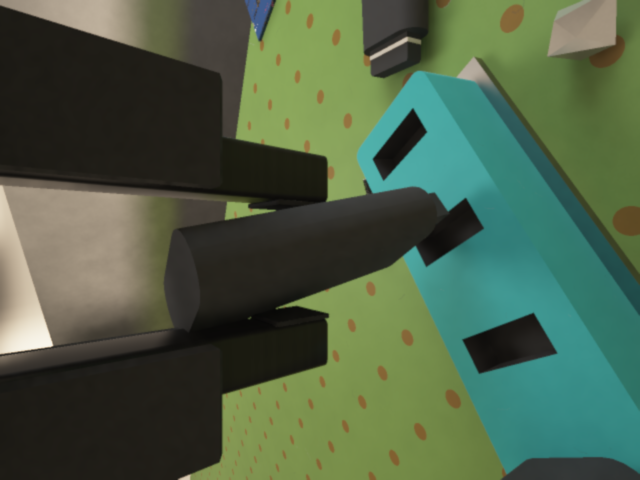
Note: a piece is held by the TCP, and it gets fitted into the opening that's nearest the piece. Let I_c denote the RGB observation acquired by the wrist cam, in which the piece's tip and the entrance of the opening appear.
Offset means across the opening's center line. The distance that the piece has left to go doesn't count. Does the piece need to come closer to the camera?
Yes.

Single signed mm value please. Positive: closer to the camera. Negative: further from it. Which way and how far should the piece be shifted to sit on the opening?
3

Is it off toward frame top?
Yes

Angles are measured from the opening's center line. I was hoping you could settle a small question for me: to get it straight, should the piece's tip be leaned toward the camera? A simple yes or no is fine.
Yes

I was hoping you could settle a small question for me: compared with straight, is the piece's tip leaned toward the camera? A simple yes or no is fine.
No

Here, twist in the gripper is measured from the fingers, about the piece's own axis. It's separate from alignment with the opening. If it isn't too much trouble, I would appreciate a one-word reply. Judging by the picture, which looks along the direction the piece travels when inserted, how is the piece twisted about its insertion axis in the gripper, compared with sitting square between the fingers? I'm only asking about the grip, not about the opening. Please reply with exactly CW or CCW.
CCW

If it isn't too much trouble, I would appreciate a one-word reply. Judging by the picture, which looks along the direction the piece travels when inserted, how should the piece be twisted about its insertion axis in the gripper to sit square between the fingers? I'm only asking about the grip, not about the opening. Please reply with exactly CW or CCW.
CW

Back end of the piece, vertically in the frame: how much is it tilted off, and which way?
6°, down

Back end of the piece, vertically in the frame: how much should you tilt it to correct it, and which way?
6°, up
